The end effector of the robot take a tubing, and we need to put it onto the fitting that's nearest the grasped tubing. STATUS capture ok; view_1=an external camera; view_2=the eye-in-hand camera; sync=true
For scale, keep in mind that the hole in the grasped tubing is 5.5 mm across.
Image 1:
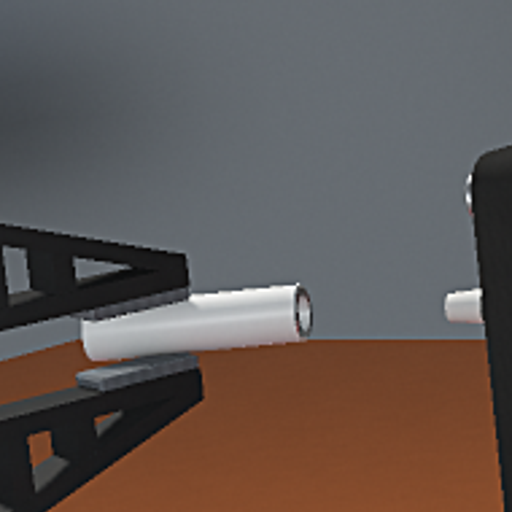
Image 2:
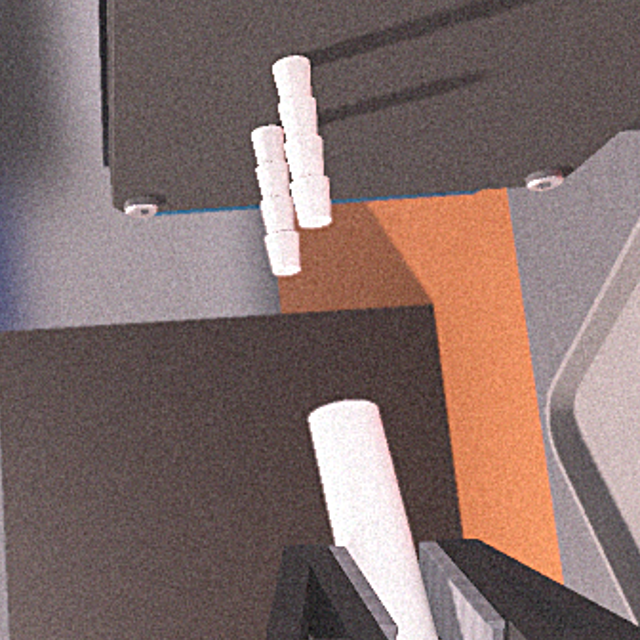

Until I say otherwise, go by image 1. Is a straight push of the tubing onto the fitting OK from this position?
Not yet. Swing the tubing's rear end 3 degrees toward the top of the picture and 12 degrees to the far side, pivoting on its leading end. Shift the tubing 1.5 mm to the near side. Then push it straight on.
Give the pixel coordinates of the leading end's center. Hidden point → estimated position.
(304, 312)
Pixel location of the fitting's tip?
(451, 307)
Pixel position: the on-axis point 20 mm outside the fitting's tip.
(327, 312)
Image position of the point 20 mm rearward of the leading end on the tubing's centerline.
(175, 325)
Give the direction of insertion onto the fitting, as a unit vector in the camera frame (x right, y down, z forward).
[0.92, -0.07, -0.38]
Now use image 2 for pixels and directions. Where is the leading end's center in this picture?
(342, 411)
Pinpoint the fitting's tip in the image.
(315, 221)
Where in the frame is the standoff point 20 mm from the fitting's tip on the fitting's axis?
(338, 371)
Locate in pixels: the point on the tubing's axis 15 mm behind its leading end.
(372, 534)
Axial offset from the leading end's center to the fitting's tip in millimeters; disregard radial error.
24.7 mm
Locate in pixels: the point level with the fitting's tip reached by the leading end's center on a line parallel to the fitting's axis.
(313, 226)
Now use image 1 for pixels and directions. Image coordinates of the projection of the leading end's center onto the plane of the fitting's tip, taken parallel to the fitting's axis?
(455, 306)
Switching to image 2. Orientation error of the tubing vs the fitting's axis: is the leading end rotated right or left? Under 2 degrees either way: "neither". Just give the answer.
Left
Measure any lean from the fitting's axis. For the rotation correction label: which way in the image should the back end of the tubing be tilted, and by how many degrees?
Left, 4°
